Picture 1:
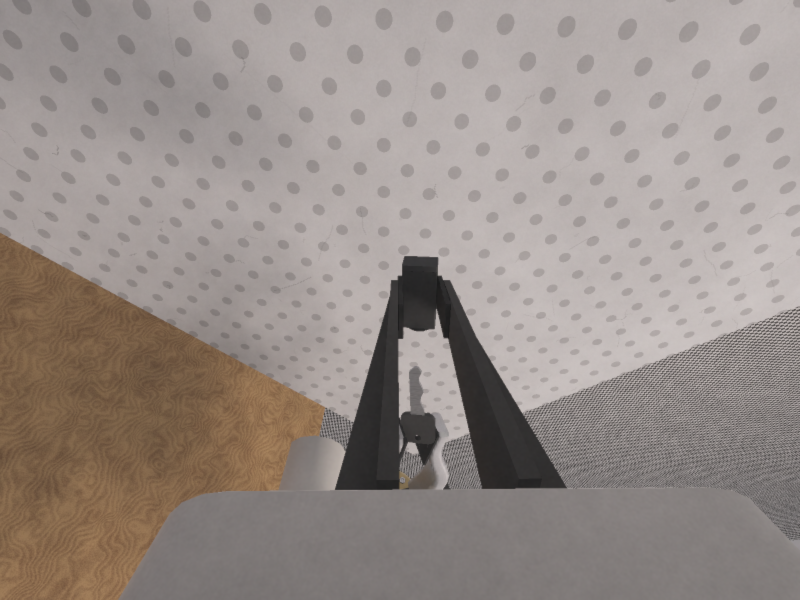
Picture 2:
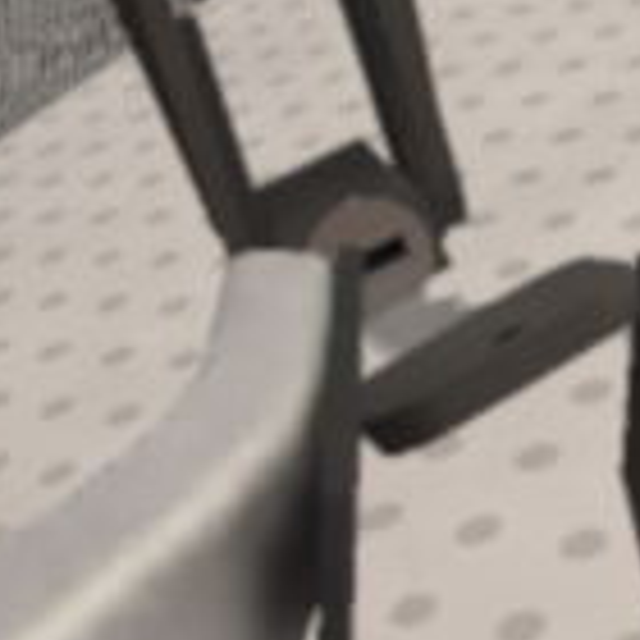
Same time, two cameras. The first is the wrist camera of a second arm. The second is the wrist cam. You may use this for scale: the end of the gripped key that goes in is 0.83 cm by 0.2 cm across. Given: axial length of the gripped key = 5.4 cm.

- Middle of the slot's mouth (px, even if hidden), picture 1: (419, 323)
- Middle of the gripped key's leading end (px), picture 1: (416, 367)
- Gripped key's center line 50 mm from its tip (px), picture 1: (418, 437)
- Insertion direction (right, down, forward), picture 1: [-0.02, -0.84, -0.54]
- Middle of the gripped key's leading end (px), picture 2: (400, 314)
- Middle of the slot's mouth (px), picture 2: (369, 261)
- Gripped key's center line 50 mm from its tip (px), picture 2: (511, 359)
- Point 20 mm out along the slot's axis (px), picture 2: (404, 306)
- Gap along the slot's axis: 29.2 mm
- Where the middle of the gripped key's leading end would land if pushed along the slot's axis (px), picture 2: (349, 247)
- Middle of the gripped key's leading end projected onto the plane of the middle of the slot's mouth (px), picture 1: (416, 325)
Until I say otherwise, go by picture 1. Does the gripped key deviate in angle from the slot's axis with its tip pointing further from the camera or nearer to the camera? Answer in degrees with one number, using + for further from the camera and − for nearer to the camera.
11
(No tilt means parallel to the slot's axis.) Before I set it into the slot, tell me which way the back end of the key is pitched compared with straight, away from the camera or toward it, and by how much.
Toward the camera by 11°
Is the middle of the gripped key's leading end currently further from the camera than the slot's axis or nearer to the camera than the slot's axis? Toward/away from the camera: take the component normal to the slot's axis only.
Nearer
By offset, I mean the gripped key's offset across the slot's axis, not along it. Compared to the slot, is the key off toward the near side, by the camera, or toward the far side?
Toward the near side, 2.4 mm.
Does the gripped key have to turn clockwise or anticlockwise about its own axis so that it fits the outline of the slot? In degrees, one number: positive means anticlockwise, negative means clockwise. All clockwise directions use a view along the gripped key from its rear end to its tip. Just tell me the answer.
-3
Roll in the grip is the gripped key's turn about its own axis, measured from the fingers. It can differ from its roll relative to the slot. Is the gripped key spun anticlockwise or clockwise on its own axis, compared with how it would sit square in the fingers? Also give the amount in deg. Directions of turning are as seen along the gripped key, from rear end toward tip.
Anticlockwise, 31 deg
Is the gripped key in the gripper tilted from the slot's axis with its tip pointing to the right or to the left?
Left
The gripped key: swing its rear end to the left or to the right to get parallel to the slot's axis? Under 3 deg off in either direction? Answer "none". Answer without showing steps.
none
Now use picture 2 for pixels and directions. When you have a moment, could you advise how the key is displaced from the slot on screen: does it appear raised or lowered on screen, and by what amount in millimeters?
Raised, 1.7 mm
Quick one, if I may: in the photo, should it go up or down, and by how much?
Down, 1.7 mm
